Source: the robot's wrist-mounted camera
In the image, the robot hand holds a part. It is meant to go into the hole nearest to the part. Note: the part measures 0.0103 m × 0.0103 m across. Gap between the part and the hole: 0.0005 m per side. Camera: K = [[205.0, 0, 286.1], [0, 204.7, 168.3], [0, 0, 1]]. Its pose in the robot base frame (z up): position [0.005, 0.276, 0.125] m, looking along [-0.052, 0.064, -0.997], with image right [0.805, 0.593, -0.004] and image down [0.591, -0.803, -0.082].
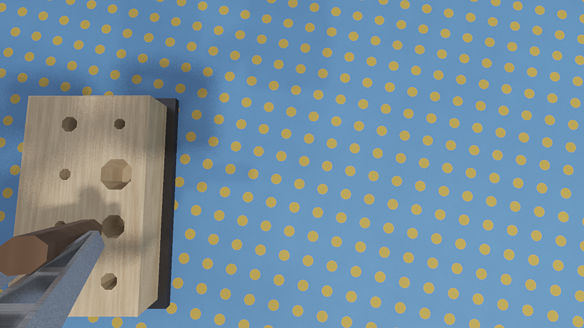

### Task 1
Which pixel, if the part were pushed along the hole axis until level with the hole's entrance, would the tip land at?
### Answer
(111, 225)
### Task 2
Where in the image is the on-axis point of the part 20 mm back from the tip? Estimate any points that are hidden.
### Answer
(59, 241)
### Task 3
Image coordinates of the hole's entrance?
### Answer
(112, 226)
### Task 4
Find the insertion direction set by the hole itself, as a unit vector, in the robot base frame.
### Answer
[0.00, 0.00, -1.00]
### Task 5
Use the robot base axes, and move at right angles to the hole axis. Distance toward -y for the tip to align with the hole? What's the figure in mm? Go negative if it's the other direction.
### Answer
0.1
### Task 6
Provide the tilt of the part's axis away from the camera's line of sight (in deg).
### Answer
21
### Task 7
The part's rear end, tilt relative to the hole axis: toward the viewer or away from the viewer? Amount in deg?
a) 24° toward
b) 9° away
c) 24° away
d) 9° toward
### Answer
a
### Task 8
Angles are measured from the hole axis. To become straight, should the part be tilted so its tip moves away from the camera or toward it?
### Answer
It should be tilted so its tip moves toward the camera.
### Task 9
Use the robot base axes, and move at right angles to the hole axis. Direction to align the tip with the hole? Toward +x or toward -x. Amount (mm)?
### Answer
0.7 mm +x
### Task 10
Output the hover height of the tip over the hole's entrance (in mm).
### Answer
12.8
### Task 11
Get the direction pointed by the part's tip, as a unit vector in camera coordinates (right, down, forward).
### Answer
[-0.40, 0.10, 0.91]
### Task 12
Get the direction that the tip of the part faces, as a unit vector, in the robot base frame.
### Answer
[-0.31, -0.26, -0.91]
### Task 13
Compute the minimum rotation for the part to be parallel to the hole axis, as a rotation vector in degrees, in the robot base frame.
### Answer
[15, -18, 0]
